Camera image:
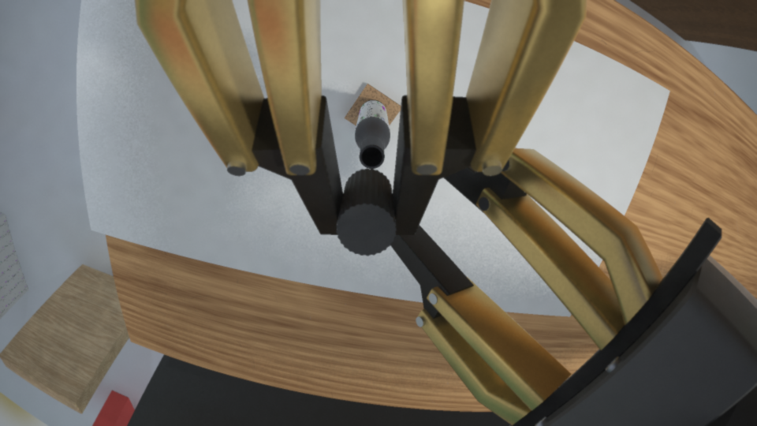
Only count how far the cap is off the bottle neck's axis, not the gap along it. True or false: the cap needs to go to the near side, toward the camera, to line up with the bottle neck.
True

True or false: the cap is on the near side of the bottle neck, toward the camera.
False

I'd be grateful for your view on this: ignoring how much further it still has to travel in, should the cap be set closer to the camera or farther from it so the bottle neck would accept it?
closer

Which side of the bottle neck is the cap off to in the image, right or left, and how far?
Left, 1 mm

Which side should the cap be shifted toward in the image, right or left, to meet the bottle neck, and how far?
Right, 1 mm
